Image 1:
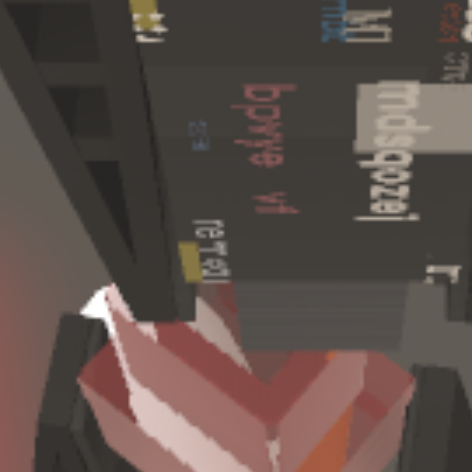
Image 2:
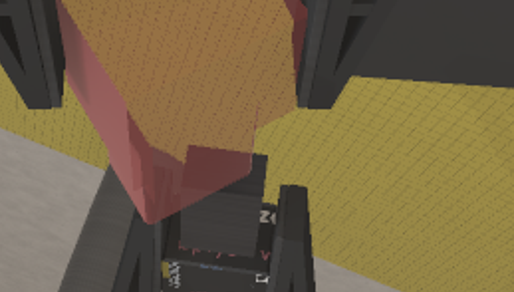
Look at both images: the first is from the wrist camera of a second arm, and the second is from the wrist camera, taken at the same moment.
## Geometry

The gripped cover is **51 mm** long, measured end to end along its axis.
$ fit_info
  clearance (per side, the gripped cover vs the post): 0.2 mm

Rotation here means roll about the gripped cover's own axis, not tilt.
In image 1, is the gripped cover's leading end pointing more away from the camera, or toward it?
Toward
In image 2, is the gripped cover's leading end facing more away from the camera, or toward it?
Away
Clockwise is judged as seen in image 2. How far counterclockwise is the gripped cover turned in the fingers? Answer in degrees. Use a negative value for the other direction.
30
